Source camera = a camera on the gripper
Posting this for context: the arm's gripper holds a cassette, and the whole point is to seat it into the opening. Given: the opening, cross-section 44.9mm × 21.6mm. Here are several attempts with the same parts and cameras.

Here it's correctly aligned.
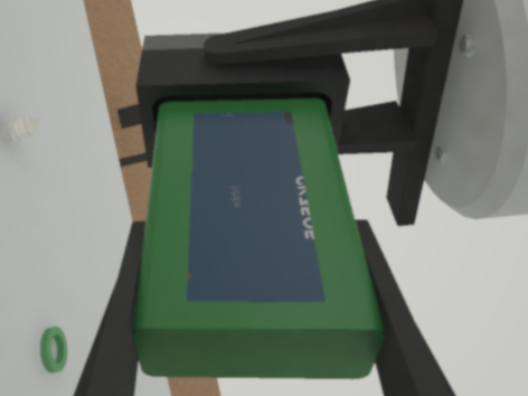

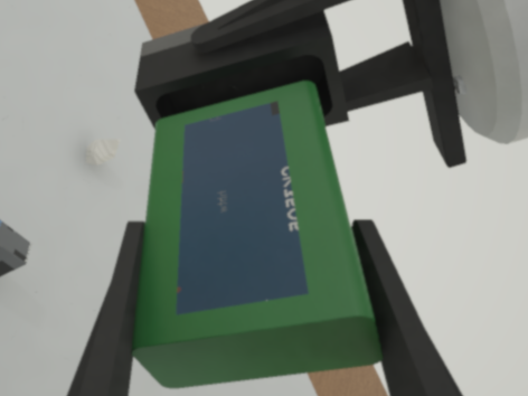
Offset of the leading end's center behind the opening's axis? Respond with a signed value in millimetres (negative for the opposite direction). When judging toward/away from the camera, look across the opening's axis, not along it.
+0.6

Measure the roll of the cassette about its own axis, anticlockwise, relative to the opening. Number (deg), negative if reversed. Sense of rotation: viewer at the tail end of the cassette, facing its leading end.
0.0

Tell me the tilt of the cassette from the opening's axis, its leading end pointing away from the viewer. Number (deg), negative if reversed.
-0.1
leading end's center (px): [239, 126]
